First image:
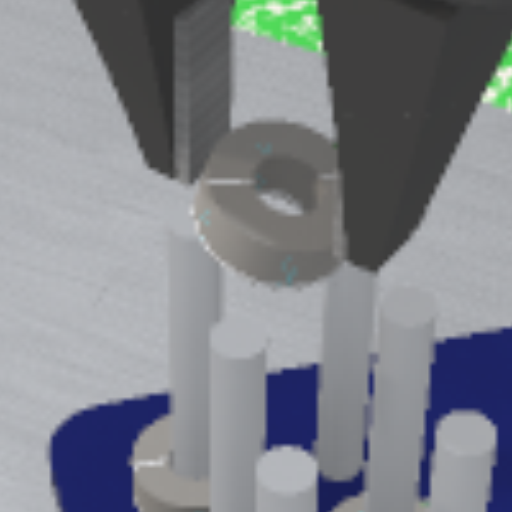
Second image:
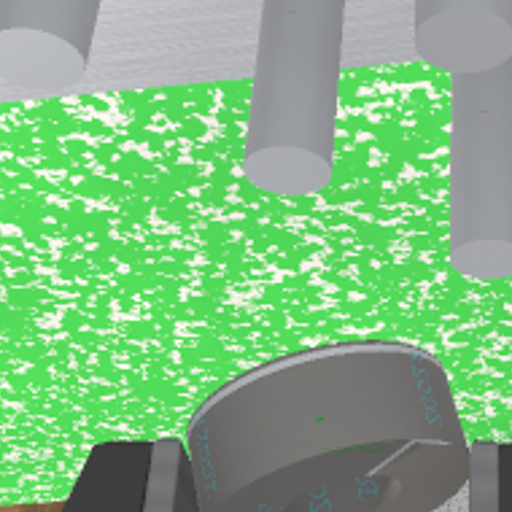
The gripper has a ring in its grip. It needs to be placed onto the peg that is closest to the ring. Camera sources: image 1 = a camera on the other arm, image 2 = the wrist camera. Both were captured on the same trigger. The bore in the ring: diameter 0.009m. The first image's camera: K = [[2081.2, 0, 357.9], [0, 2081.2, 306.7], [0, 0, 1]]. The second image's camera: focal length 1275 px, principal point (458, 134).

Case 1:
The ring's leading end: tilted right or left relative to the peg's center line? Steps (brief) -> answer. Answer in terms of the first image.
Leading end at (271, 224)
10 mm back along its center line: (292, 174)
If it were straight, that would be at (273, 163)
The difference has a component of 19.6 px right
At about 8.31 px/mm, that's 19.6 / 8.31 = 2.4 mm
Its tail end leans asin(2.4 / 10) = 14° that way, so its leading end points left
Final answer: left

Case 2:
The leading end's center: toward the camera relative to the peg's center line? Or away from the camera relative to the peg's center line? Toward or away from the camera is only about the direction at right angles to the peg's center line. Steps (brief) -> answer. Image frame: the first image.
The first image: leading end at (271, 224), peg at (238, 337)
The second image: leading end at (318, 404), peg at (287, 171)
Let g be the gap along the axis, d the offset away from the first image's camera, and s the offset to the right in the first image
s ≈ 4.0 mm
In the first image it looks 14.1 mm out along the axis: 0.7 g + 0.72 d - 0.01 s = 14.1
In the second image it looks 17.7 mm out along the axis: 0.84 g - 0.4 d - 0.37 s = 17.7
Solving: g = 22.0 mm, d = -1.7 mm
Final answer: toward

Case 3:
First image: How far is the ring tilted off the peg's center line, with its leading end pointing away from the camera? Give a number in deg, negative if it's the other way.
9
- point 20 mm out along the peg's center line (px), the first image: (239, 226)
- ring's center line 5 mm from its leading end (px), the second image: (332, 465)
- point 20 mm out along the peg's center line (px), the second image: (266, 384)
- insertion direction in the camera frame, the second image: [0.00, -0.82, 0.57]
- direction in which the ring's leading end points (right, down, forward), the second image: [-0.28, -0.79, 0.55]
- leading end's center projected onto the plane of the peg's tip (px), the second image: (335, 166)
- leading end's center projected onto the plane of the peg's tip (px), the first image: (268, 347)
